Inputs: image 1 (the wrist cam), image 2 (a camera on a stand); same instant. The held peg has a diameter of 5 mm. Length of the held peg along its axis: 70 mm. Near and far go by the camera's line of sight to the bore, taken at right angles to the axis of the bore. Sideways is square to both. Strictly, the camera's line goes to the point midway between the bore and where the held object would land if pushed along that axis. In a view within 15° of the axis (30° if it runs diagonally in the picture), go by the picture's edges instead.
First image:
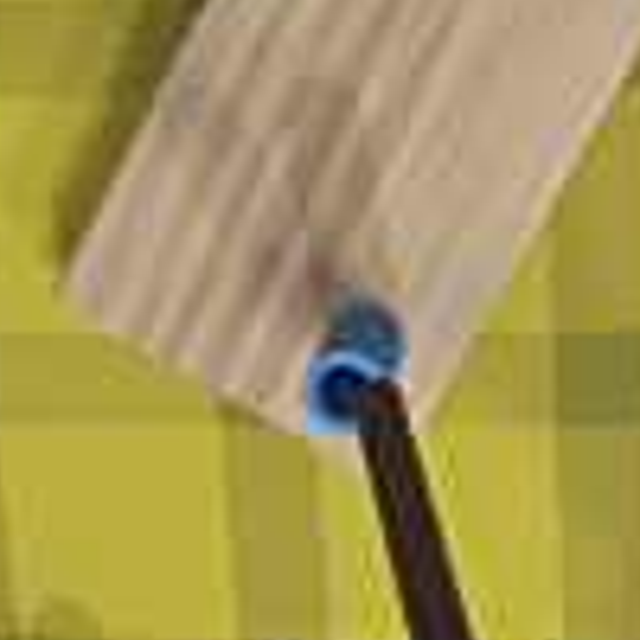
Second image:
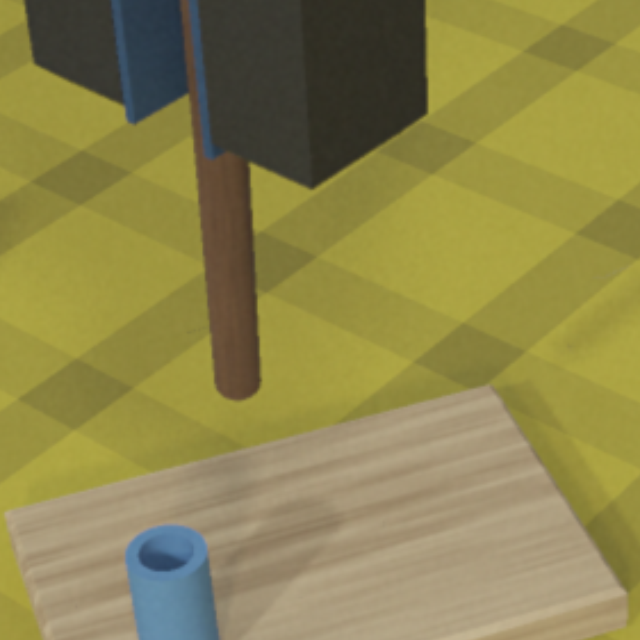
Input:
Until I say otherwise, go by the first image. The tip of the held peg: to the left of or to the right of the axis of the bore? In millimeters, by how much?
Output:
Right, 3 mm
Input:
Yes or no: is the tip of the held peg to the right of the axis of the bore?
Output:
Yes
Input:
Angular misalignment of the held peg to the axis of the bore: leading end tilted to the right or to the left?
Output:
Left
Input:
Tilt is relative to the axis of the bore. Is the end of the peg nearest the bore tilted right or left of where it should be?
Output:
left
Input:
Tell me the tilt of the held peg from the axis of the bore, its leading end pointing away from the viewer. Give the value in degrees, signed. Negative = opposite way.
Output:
-5.4
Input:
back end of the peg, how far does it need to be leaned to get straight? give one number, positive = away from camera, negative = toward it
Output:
-5.4°
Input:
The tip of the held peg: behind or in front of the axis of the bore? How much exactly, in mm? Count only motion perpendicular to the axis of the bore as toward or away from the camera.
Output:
In front, 10 mm
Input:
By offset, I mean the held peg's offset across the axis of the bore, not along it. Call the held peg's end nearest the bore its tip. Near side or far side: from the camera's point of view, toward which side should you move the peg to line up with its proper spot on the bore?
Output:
Far side
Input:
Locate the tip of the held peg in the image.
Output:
(375, 398)
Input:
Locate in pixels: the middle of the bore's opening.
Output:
(344, 393)
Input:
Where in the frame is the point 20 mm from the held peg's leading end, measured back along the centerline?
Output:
(408, 520)
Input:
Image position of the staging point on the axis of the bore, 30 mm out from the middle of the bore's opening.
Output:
(297, 505)
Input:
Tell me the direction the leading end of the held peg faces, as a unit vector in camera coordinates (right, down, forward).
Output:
[-0.25, -0.41, 0.88]
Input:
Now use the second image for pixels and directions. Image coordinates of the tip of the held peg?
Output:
(238, 382)
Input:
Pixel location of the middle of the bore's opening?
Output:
(166, 552)
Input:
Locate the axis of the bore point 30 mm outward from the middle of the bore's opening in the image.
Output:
(133, 339)
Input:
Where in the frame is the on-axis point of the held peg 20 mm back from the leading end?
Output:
(230, 271)
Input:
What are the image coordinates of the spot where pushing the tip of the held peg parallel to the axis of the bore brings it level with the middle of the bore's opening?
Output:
(255, 539)
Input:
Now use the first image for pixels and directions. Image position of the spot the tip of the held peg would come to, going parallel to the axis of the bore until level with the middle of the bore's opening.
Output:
(404, 323)
